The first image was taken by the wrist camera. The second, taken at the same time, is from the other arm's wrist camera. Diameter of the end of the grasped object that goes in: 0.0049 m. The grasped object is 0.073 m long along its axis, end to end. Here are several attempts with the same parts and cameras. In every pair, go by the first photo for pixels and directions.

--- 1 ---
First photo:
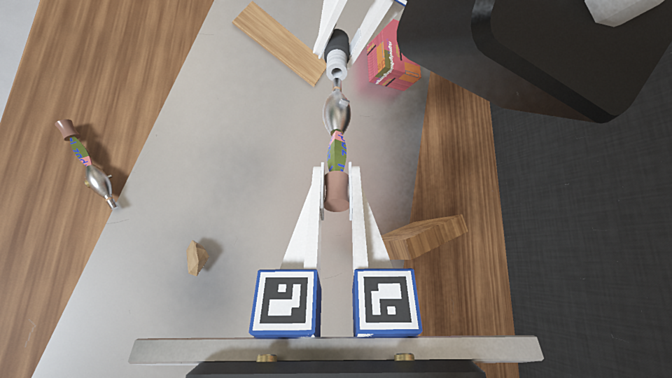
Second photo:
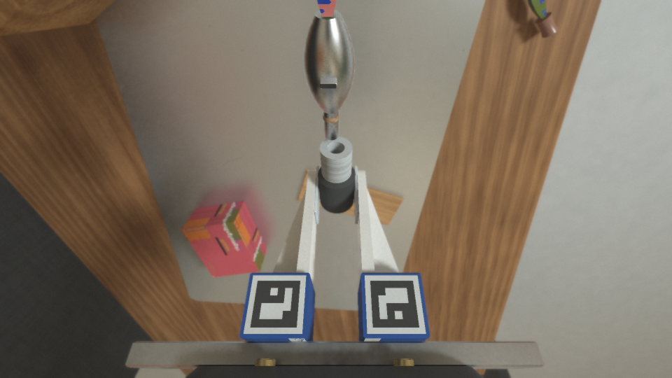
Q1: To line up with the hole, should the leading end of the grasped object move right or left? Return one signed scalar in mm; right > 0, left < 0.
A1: 0.0
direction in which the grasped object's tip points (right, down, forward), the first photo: [-0.01, -0.84, 0.54]
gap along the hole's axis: 2.7 mm

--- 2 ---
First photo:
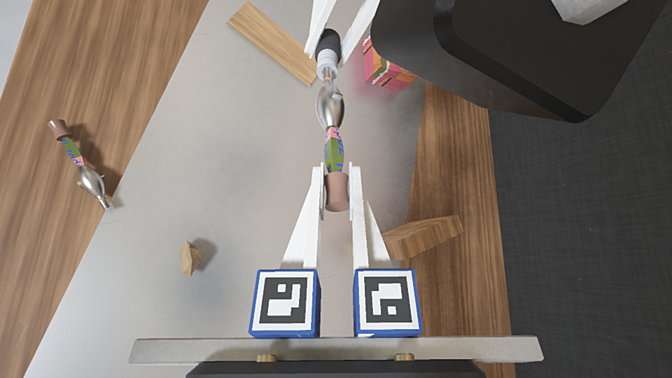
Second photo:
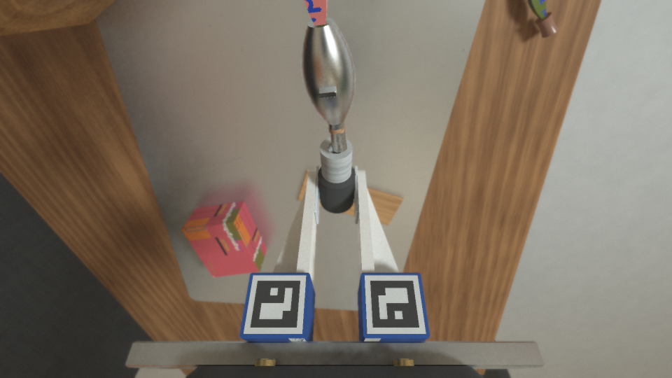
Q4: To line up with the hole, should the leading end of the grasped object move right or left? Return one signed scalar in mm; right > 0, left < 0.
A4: 0.1
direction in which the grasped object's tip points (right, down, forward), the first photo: [-0.08, -0.89, 0.44]
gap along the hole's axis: 2.5 mm

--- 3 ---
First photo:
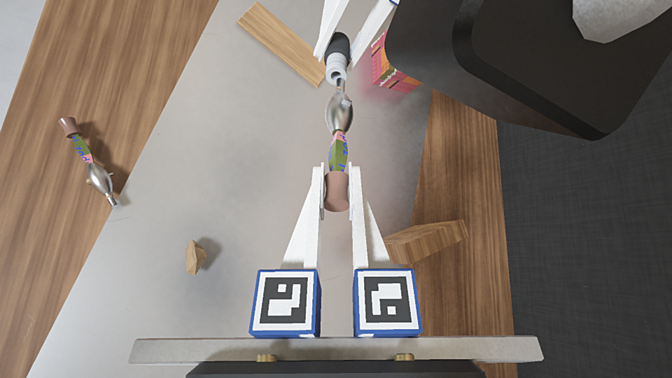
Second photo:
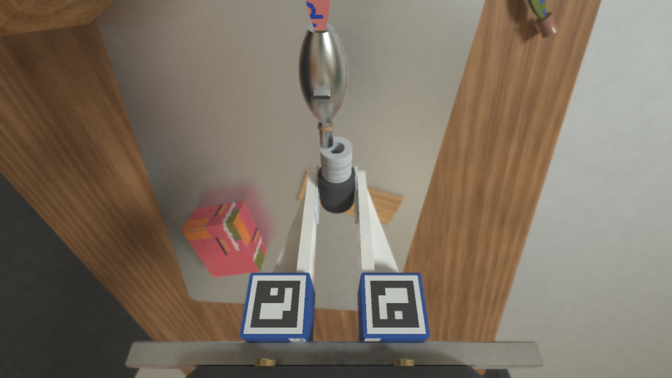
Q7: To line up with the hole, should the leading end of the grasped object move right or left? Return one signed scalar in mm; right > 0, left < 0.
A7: -2.2
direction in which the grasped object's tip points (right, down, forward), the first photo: [0.02, -0.84, 0.54]
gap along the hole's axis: 0.3 mm
